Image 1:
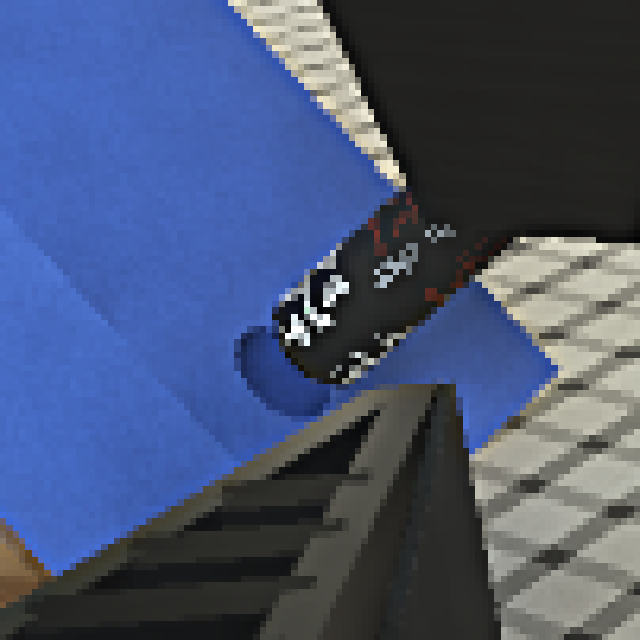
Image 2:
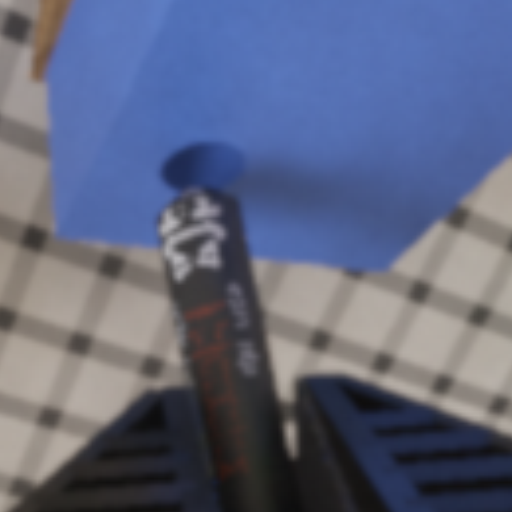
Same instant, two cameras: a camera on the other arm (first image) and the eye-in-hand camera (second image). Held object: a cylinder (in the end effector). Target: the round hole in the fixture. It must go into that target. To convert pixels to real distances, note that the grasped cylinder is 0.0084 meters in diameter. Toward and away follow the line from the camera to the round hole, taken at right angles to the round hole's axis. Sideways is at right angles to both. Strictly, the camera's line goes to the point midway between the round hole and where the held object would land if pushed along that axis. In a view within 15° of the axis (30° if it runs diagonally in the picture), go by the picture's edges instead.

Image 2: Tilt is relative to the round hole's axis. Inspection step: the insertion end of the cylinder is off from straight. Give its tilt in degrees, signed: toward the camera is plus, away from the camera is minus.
5°
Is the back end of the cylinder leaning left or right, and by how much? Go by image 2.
Right, 4°
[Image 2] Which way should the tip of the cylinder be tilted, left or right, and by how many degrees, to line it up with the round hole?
Right, 4 degrees
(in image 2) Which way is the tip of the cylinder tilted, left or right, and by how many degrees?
Left, 4 degrees
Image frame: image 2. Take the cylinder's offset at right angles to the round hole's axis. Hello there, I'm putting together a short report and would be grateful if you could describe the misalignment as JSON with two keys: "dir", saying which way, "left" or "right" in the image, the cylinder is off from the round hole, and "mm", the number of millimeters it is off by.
{"dir": "left", "mm": 1.1}
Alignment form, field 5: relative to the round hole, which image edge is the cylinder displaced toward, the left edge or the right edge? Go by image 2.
Left edge
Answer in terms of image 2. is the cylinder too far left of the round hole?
yes
